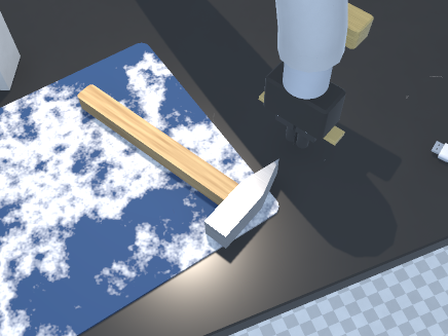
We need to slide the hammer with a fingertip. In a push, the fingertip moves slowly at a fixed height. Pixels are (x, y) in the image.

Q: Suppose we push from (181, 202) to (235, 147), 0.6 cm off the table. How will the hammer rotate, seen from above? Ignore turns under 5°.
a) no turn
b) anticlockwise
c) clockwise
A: c
